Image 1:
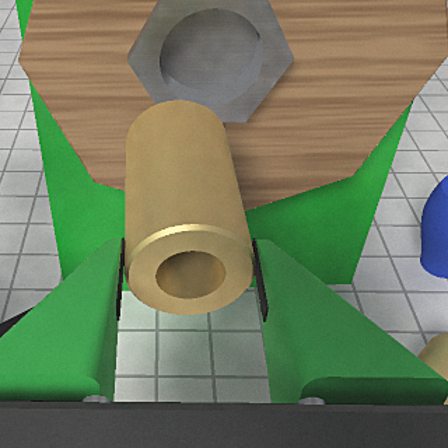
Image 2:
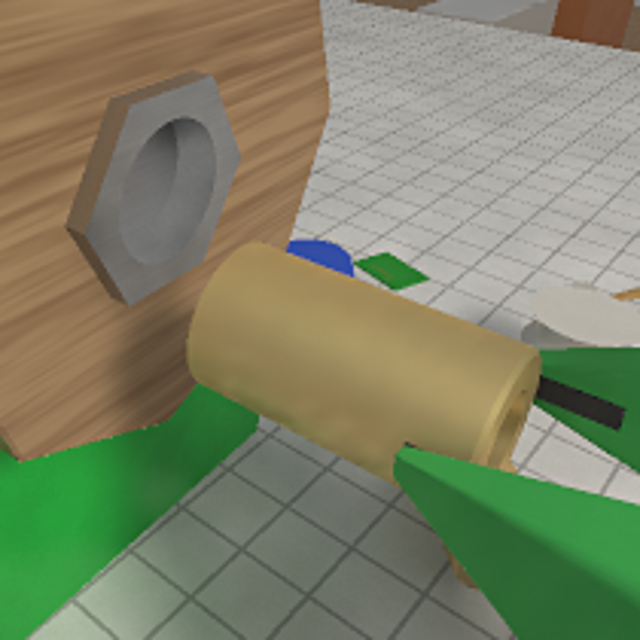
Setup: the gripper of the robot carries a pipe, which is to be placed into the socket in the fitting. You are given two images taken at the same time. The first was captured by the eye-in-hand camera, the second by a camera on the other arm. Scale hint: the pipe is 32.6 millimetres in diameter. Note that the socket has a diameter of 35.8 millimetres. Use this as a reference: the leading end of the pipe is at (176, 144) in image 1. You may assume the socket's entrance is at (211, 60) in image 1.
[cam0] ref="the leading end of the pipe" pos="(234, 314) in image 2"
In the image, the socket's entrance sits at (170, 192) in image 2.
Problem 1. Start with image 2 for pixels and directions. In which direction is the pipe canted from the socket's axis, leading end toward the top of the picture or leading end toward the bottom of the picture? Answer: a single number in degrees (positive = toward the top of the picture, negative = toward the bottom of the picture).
0

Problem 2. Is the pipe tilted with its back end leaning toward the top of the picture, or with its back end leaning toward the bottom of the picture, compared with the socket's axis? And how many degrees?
0°

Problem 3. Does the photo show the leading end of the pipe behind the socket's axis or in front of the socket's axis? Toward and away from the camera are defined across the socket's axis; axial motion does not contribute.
in front

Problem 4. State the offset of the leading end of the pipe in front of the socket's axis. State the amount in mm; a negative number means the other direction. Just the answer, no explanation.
2.8

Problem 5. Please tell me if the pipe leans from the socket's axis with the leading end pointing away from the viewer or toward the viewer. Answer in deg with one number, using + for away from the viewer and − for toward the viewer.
0
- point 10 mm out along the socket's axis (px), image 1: (214, 74)
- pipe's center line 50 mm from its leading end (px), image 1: (188, 255)
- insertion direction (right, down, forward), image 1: [-0.03, -0.66, 0.75]
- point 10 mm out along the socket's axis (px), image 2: (204, 204)
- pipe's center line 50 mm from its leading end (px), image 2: (465, 418)
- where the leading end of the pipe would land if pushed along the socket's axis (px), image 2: (132, 268)
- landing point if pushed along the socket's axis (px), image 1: (171, 99)

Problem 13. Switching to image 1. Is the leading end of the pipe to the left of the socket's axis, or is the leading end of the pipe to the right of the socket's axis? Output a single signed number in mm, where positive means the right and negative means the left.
-16.0

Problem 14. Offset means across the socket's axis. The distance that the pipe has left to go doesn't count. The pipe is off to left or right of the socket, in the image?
Left
